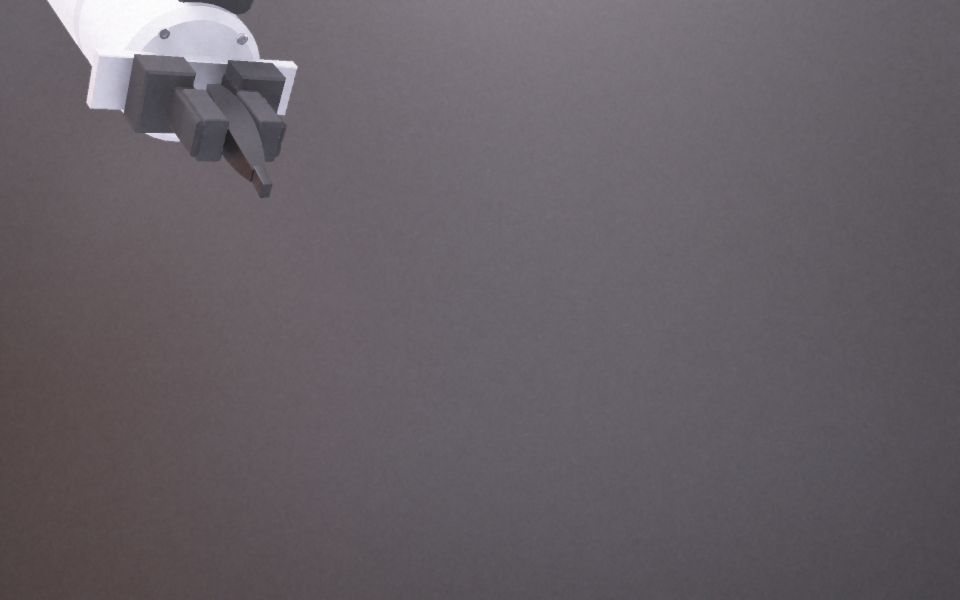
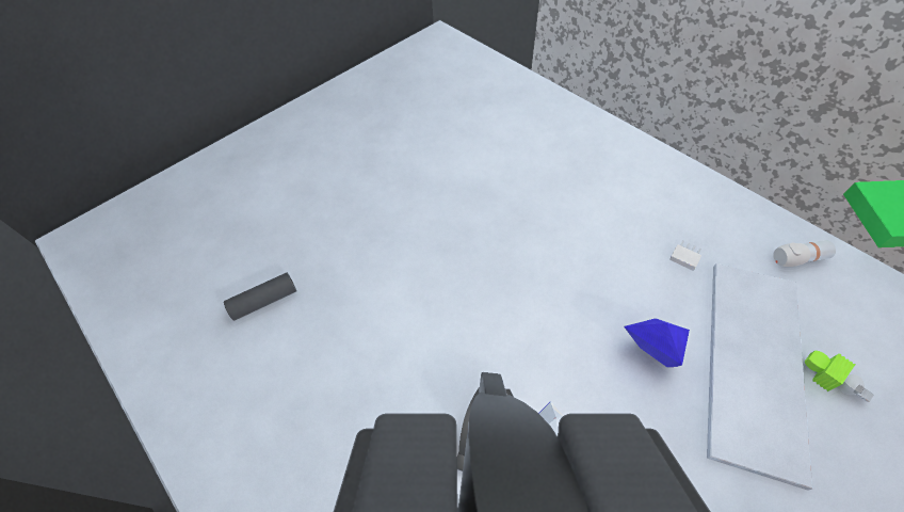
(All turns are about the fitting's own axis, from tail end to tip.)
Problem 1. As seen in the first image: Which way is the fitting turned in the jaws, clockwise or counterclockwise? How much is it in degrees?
7 degrees counterclockwise
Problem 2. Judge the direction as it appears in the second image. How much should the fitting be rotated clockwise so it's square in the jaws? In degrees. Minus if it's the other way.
-7
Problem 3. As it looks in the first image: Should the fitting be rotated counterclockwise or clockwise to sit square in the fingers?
Clockwise
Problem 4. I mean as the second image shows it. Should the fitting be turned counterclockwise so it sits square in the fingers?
Yes
